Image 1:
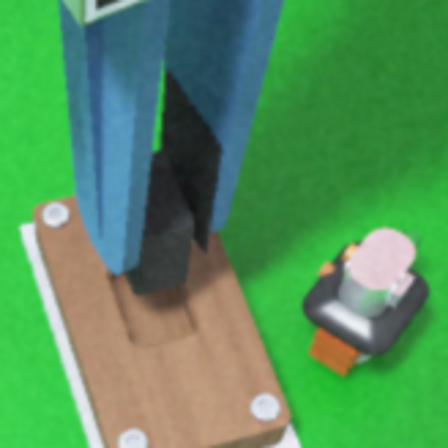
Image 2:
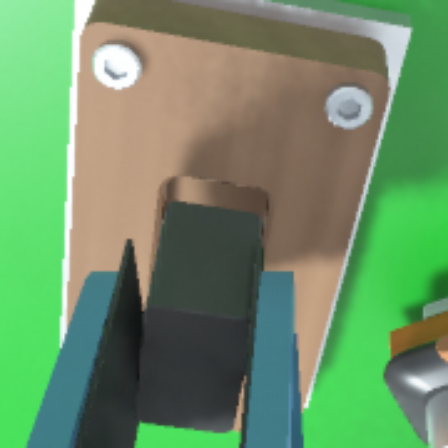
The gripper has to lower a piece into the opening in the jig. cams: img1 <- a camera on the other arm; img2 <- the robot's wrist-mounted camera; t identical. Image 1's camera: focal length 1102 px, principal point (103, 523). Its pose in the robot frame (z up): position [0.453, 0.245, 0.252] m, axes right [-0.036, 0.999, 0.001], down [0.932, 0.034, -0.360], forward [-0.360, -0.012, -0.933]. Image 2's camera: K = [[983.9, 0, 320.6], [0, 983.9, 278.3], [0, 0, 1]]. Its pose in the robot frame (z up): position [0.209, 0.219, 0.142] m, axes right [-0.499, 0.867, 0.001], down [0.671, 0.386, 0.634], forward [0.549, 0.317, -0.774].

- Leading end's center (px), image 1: (147, 253)
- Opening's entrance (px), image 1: (152, 298)
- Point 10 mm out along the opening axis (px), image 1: (154, 275)
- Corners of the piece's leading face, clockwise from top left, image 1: (106, 224), (160, 210), (188, 283), (133, 298)
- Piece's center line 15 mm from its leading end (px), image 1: (149, 215)
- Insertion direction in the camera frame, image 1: [0.00, 0.36, 0.93]
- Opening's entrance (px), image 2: (209, 247)
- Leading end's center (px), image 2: (206, 264)
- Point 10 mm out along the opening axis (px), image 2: (203, 286)
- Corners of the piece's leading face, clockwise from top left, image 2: (167, 197), (264, 213), (242, 325), (153, 312)
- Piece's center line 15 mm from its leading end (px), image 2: (196, 333)
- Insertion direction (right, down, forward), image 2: [0.00, -0.63, 0.77]
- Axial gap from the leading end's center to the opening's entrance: 11.4 mm
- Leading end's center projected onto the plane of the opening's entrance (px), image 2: (213, 219)
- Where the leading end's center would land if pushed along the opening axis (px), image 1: (145, 280)
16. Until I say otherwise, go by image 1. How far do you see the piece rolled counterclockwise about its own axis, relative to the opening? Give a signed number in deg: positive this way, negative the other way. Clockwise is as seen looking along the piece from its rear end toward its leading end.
0
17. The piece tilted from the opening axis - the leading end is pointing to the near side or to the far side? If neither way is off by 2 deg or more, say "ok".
ok
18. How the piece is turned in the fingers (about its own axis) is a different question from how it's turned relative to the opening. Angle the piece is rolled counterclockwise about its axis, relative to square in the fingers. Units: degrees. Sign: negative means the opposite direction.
-11
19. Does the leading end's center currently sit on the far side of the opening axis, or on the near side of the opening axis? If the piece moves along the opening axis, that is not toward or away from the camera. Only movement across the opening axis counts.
Far side
